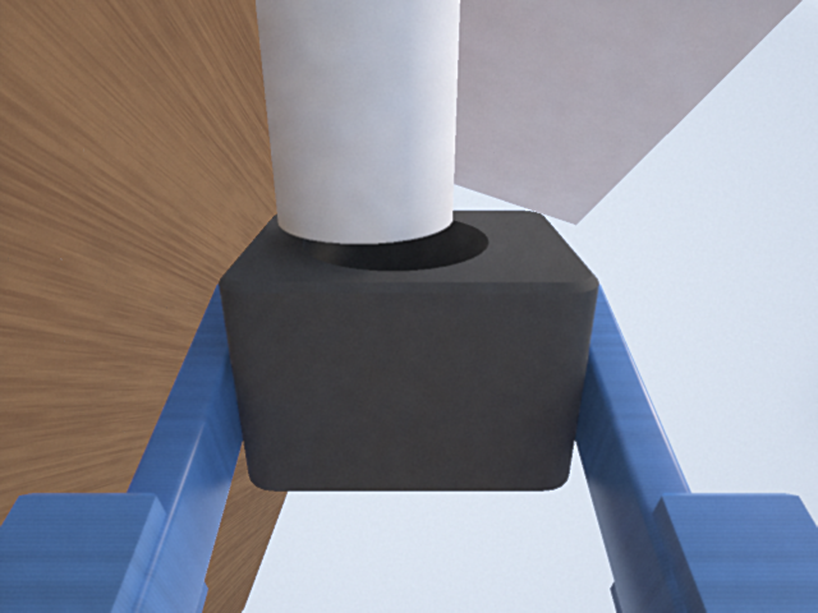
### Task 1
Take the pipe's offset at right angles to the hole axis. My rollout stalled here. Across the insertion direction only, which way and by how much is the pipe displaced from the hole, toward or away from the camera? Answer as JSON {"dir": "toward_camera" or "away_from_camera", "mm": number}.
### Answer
{"dir": "toward_camera", "mm": 2.0}
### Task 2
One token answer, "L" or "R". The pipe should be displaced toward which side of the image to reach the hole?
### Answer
R
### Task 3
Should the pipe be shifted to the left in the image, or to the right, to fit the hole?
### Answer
It should be shifted to the right.
